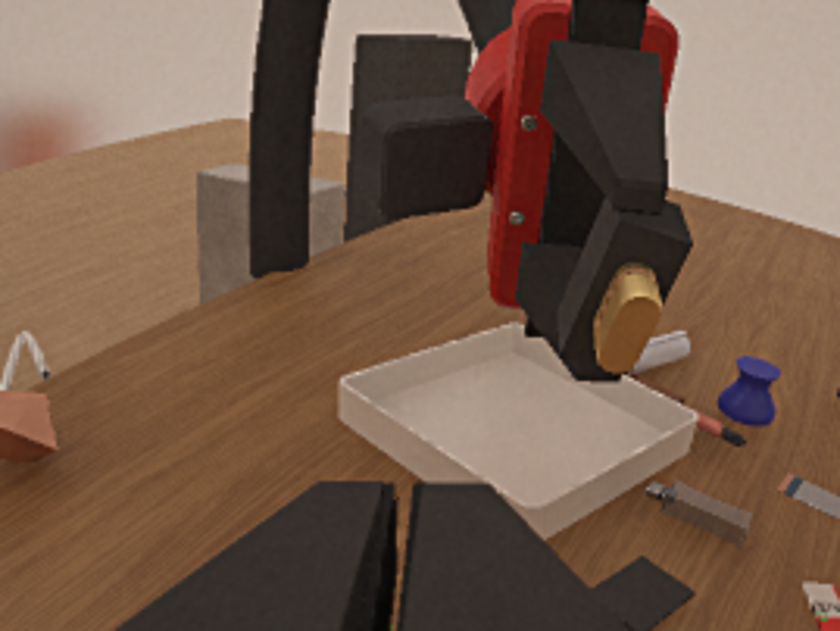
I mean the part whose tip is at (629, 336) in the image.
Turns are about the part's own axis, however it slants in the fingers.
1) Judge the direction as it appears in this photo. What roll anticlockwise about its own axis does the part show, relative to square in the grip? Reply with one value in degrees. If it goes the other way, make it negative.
-11
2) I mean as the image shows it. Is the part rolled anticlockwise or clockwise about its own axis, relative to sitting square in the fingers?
clockwise
